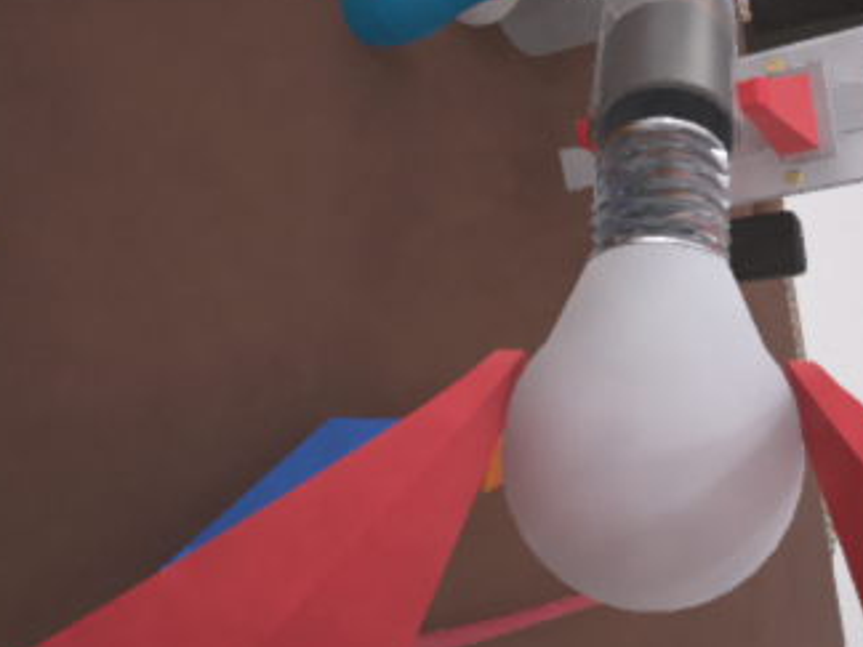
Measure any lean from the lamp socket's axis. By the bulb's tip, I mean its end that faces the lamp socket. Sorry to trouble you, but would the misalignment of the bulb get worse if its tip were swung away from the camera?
No
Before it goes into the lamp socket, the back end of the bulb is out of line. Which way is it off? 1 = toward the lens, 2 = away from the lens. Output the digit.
2
